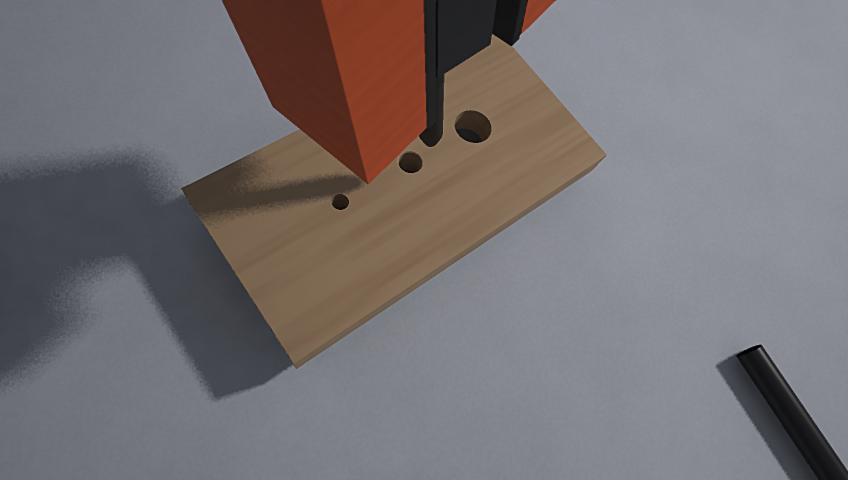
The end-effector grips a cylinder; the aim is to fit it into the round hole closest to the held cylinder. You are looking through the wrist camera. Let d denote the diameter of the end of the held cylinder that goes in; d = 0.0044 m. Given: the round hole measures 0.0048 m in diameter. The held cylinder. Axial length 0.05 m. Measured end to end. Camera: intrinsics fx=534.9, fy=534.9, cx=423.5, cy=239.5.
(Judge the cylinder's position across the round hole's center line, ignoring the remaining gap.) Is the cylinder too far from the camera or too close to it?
Too close to the camera, by 1 mm.
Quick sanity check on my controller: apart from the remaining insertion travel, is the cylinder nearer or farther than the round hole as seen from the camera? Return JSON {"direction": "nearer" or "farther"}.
{"direction": "nearer"}
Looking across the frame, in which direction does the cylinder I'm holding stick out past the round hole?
To the right.
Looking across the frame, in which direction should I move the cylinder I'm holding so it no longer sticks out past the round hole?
To the left.
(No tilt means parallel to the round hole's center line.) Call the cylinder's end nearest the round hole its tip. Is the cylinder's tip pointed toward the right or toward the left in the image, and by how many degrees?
Toward the right, 10°
